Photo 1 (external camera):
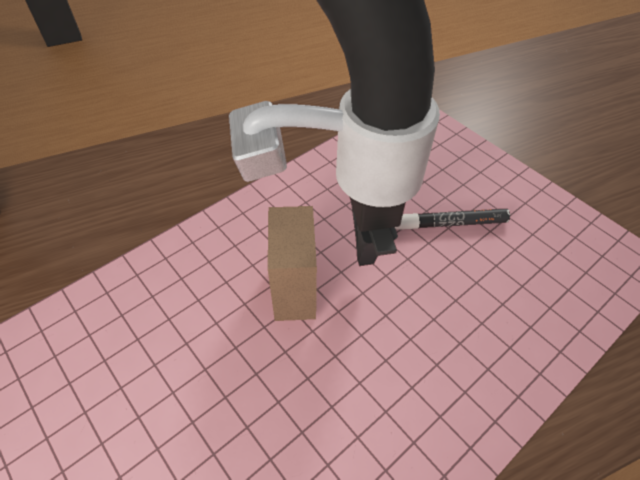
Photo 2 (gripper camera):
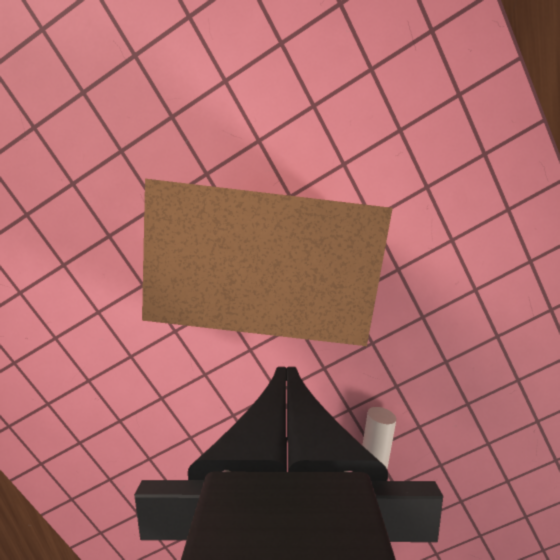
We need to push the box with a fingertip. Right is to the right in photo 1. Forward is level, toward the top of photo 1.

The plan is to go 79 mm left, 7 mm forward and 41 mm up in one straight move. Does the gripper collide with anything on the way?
Yes
